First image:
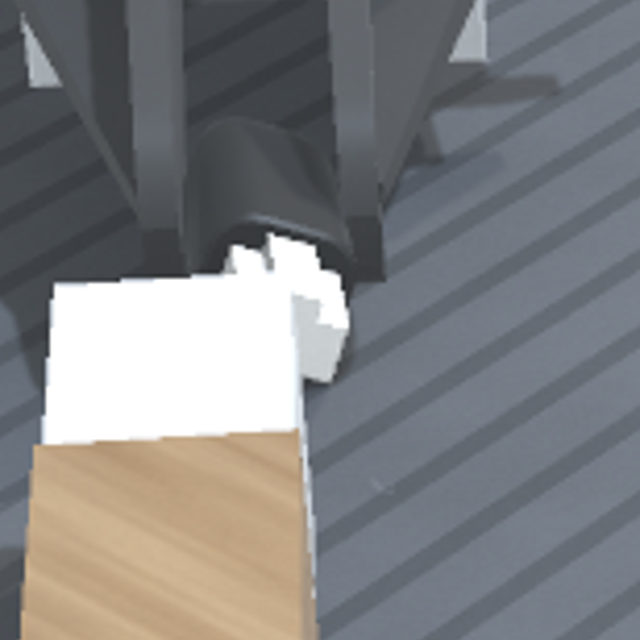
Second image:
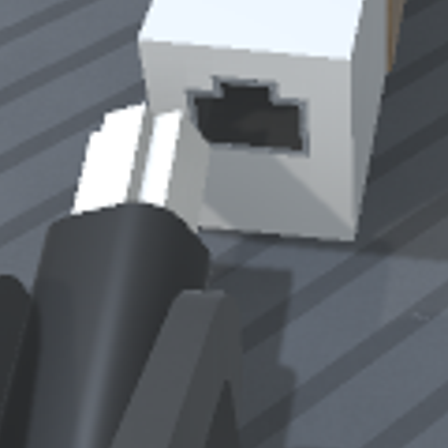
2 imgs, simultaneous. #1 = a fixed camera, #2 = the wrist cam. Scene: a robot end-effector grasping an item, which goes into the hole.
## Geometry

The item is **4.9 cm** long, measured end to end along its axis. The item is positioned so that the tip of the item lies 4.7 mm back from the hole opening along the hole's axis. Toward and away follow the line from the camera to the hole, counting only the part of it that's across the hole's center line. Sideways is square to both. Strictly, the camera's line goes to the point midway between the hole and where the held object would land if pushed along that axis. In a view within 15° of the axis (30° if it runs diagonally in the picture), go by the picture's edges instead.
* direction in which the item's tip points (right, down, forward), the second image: [0.00, -0.82, 0.58]
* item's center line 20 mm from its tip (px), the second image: (123, 283)
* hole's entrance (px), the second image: (248, 123)
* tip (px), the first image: (285, 341)
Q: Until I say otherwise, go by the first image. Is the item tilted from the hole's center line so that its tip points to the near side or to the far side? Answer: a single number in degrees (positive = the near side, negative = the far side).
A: 6
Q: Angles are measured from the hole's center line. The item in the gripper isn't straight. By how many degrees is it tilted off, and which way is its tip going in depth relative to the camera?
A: 6°, tip toward the camera
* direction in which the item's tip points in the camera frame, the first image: [0.18, 0.45, -0.87]
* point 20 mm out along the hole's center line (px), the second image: (212, 250)
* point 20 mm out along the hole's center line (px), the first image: (187, 284)
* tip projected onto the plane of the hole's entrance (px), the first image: (285, 363)
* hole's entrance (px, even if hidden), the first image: (185, 374)
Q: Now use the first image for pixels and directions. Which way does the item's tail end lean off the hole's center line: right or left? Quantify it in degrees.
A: 4° left
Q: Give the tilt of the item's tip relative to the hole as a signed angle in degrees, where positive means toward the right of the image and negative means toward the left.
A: +4°
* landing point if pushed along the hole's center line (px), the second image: (161, 110)
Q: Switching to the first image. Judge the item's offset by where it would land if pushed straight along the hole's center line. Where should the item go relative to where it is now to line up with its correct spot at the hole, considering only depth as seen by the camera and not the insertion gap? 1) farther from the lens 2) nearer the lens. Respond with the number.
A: 1
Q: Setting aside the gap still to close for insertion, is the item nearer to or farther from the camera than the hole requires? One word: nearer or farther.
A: nearer
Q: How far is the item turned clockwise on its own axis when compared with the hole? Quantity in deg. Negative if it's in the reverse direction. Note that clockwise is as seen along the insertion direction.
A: -22
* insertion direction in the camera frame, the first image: [0.10, 0.54, -0.84]
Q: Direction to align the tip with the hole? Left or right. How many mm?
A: 10.1 mm left
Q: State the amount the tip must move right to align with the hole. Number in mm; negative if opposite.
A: -10.1
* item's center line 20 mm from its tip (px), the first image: (272, 269)
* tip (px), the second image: (152, 138)
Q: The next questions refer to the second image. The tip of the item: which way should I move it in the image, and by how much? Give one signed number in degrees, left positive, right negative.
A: -6°
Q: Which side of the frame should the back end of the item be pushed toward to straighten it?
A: Left
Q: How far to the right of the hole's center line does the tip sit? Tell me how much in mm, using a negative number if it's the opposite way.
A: -9.8
